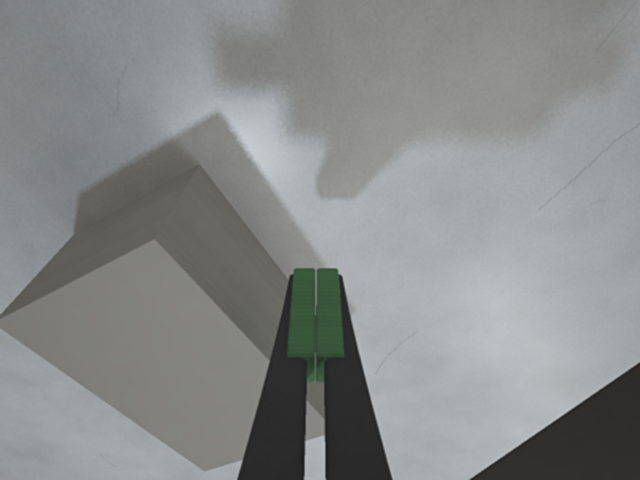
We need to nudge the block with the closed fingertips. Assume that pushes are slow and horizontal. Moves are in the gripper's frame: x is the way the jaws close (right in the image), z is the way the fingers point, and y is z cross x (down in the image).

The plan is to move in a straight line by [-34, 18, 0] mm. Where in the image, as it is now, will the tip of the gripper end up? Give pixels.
[208, 324]

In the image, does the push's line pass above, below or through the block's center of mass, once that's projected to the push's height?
Above it

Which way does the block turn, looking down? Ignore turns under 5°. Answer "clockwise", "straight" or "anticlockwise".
anticlockwise

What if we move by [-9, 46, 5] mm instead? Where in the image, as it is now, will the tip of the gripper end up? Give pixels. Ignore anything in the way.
[291, 369]
